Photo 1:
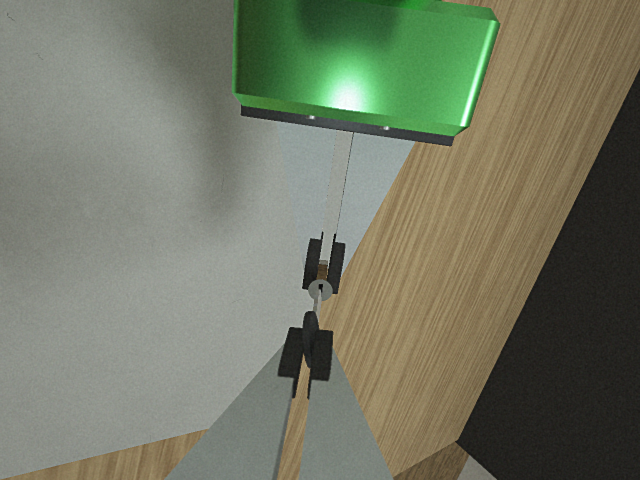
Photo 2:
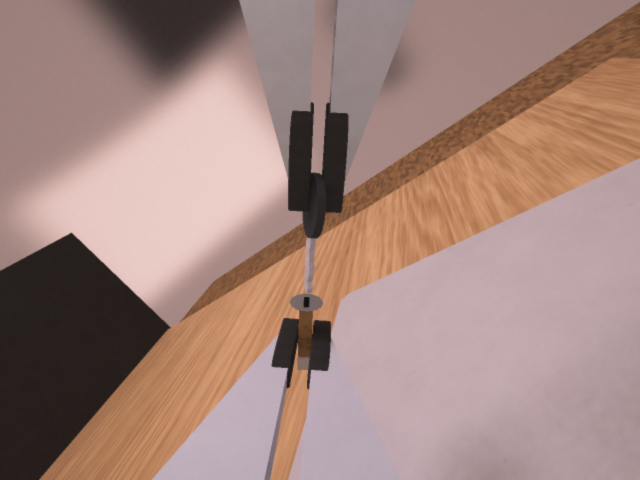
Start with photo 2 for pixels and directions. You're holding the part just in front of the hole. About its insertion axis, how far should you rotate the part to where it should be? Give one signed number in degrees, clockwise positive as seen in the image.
+13.7°
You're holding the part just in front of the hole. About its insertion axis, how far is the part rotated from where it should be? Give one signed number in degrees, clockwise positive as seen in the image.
-13.7°
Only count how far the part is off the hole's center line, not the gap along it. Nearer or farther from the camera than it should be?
nearer
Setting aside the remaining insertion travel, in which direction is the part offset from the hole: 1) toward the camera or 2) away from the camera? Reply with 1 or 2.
1
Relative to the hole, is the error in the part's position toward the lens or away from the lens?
Toward the lens
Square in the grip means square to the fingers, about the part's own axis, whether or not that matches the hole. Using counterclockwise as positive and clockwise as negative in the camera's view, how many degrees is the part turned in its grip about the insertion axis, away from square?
+12.1°
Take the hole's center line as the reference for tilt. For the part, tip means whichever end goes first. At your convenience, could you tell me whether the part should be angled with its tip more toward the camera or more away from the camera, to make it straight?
Away
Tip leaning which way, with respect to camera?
Toward the camera.
